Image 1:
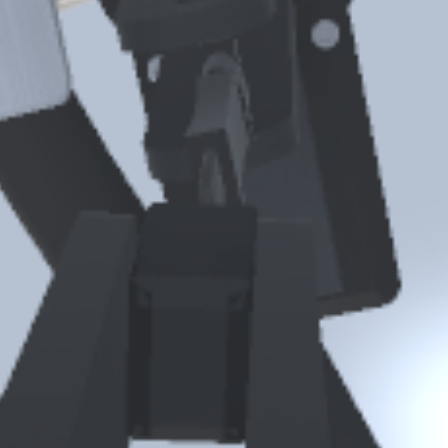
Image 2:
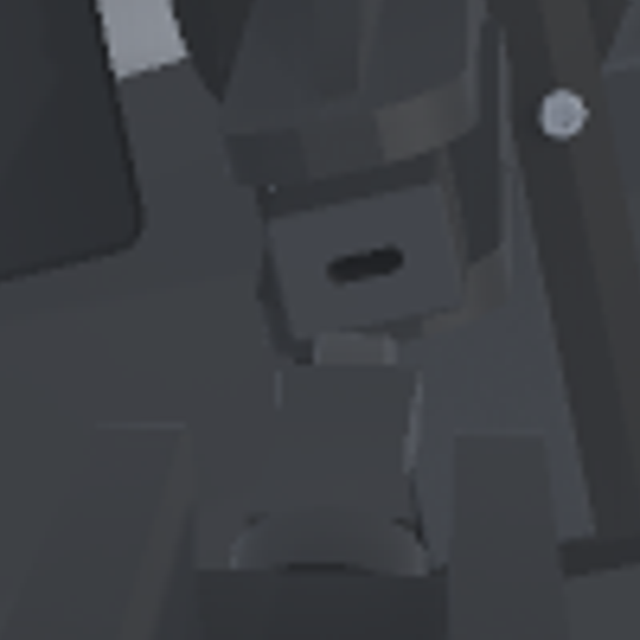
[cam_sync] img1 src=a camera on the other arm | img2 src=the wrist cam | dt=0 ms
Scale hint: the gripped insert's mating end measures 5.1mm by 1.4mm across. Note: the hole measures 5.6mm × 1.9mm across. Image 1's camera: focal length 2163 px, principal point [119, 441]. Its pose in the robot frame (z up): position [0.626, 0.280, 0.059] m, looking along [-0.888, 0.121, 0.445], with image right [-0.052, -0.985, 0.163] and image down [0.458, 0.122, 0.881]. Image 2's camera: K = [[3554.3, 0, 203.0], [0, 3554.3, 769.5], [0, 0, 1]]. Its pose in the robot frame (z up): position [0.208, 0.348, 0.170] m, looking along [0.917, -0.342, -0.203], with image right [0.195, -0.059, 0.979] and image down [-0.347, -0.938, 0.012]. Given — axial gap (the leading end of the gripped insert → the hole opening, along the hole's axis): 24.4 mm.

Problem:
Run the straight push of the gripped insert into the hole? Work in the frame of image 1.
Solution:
No. Turn the gripped insert 14 deg counterclockwise, as seen from its rear end. Then guide it straight in.
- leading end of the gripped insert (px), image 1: [209, 208]
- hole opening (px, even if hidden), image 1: [200, 277]
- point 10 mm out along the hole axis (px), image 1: [205, 247]
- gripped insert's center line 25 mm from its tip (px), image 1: [217, 152]
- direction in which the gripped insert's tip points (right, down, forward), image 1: [-0.07, 0.34, -0.94]
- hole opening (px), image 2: [364, 265]
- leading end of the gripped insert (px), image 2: [355, 344]
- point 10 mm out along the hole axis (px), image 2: [361, 296]
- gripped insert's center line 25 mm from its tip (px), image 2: [342, 444]
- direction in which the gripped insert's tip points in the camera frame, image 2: [0.07, -0.35, 0.94]
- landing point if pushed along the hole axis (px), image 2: [364, 264]
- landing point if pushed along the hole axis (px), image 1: [199, 277]
